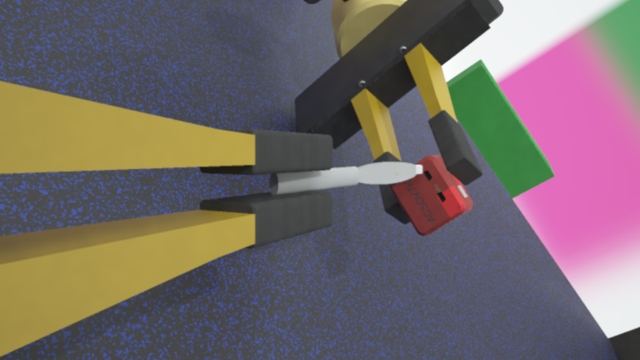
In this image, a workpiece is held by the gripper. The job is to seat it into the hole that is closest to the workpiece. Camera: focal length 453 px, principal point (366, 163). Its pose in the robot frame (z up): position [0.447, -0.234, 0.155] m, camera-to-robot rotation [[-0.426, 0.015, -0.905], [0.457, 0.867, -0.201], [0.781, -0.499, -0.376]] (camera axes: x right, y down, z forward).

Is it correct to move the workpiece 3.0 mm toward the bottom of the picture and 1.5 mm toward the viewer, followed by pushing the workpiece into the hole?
No. Swing the workpiece's tail end 8° toward the viewer, pivoting on its tip. Roll it 34° anticlockwise, as seen from its tail end. Then make that move, and guide it straight in.
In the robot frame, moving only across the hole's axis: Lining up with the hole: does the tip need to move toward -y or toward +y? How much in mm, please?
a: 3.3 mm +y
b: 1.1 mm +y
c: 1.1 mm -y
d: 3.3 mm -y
a
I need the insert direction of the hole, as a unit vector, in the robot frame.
[-1.00, 0.00, 0.01]
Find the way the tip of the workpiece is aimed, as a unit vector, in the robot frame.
[-0.99, 0.06, 0.14]
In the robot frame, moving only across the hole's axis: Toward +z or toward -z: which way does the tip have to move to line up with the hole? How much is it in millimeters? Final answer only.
+z, 0.2 mm
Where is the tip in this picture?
(420, 169)
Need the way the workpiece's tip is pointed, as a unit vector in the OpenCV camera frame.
[0.55, -0.03, 0.83]
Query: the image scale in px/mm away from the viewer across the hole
2.1
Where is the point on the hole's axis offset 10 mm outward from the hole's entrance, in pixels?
(420, 176)
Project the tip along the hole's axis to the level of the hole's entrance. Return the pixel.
(424, 169)
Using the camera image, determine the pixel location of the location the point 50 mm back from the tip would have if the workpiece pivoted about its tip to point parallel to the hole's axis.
(374, 174)
